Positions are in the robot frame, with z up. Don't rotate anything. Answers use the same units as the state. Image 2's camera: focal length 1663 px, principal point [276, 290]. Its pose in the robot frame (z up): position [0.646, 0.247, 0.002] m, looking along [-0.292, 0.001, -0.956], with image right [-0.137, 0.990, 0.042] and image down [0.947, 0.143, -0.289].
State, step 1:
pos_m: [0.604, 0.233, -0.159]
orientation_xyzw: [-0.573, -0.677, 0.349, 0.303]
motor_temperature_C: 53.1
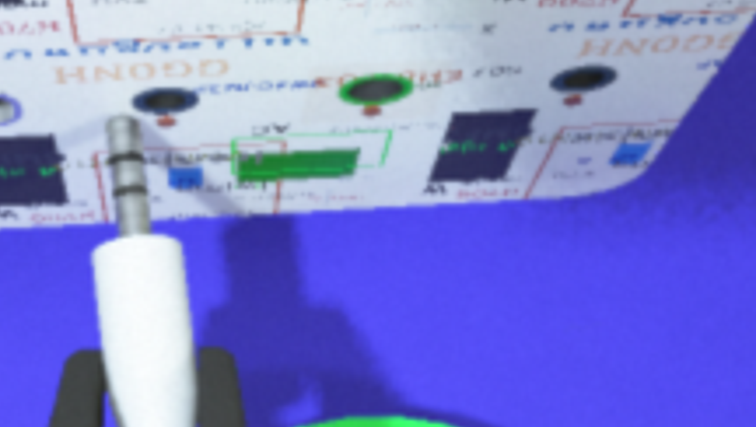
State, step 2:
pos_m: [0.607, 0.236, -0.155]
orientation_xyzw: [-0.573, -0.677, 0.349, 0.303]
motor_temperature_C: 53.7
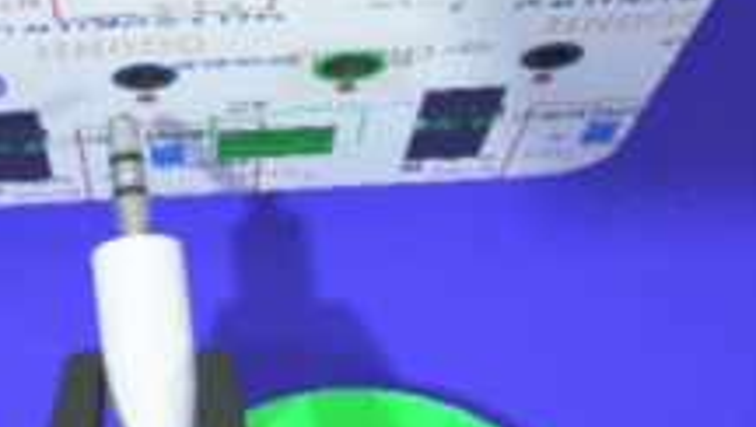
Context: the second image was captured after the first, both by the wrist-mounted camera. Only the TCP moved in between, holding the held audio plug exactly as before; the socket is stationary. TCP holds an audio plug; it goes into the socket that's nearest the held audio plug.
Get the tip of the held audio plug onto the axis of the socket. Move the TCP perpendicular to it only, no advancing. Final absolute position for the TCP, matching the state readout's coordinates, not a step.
[0.606, 0.238, -0.155]
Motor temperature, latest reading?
53.7 C
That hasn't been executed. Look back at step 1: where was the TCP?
[0.604, 0.233, -0.159]
